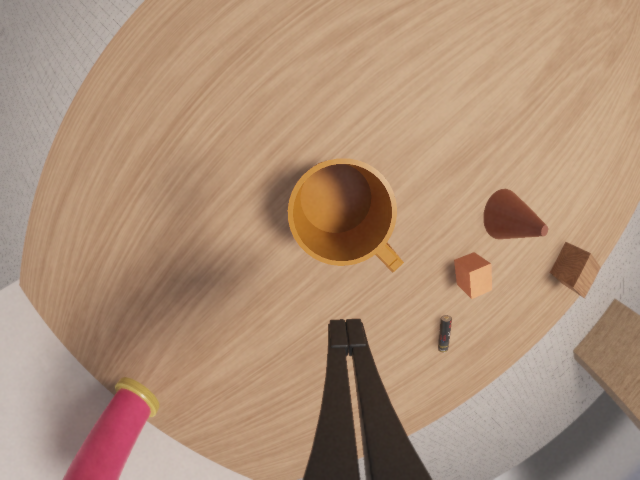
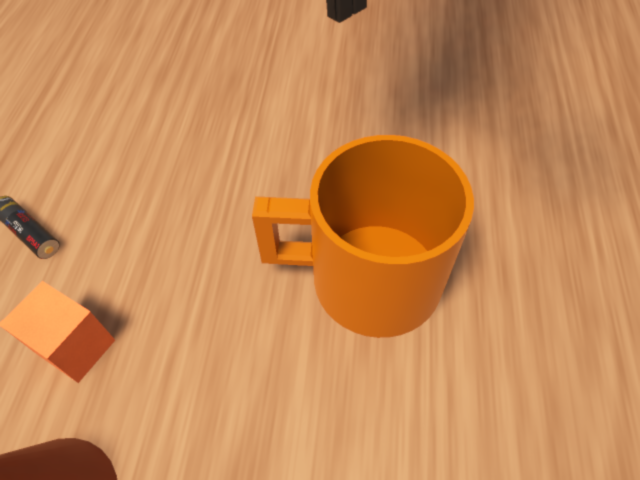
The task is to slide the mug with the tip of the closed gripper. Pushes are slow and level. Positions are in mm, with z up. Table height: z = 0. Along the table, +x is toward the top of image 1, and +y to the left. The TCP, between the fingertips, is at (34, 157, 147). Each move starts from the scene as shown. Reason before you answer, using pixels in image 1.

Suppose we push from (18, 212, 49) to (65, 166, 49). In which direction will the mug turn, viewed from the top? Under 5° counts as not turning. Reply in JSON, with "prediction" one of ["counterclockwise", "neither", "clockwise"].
Center of mass: (343, 208)
Path: (266, 269) to (323, 214)
Looking along the push, its line passes 11 mm left of the center of mass.
Pushing on the left turns it clockwise.
Answer: {"prediction": "clockwise"}

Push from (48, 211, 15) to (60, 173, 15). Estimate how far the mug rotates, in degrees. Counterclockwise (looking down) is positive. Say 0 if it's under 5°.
Center of mass: (343, 208)
Path: (272, 224) to (314, 211)
Looking along the push, its line passes 1 mm left of the center of mass.
That leaves almost no lever to turn it.
Answer: 0

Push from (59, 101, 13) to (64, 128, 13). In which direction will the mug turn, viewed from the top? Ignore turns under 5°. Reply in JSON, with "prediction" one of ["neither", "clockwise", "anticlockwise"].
Center of mass: (343, 208)
Path: (391, 212) to (364, 207)
Looking along the push, its line passes 1 mm right of the center of mass.
That leaves almost no lever to turn it.
Answer: {"prediction": "neither"}
